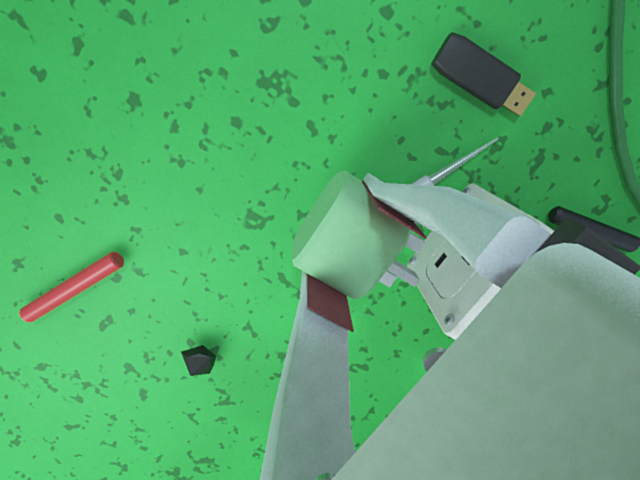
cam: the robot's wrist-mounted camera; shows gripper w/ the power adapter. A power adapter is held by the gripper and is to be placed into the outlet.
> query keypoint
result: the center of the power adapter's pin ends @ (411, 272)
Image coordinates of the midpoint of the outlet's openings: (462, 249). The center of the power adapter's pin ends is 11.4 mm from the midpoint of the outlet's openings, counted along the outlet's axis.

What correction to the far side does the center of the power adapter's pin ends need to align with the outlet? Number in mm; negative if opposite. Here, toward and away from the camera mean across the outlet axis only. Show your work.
Tip at (411, 272), outlet at (462, 249)
Gap along the axis ≈ 11.4 mm
Pushed straight in, it lands at (430, 284)
Its miss has a component of 7.5 px to the far side
Scale that way ≈ 1.11 px/mm
Offset = 7.5 / 1.11 = 6.8 mm
Answer: -6.8
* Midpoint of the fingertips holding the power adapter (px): (352, 234)
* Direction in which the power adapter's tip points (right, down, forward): [0.84, 0.50, 0.22]
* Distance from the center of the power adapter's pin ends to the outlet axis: 22.2 mm
